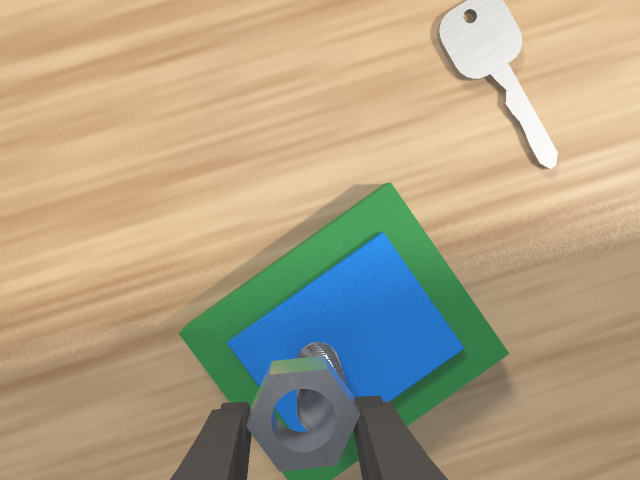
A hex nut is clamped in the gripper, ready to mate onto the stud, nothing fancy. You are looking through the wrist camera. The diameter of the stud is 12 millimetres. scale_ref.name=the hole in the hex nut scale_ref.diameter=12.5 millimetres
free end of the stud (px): (324, 410)
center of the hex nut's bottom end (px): (302, 402)
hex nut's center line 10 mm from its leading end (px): (303, 420)
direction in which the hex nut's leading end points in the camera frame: [-0.04, -0.07, 1.00]
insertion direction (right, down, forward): [-0.04, -0.07, 1.00]
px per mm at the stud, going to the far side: 4.6
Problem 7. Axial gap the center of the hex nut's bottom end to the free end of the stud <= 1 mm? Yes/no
yes
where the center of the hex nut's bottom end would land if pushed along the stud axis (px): (302, 402)
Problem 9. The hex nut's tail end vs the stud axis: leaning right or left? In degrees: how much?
right, 0.1°
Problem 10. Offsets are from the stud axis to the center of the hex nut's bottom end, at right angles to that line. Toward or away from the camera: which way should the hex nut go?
Away from the camera
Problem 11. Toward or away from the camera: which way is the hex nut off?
Toward the camera
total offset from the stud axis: 5.0 mm
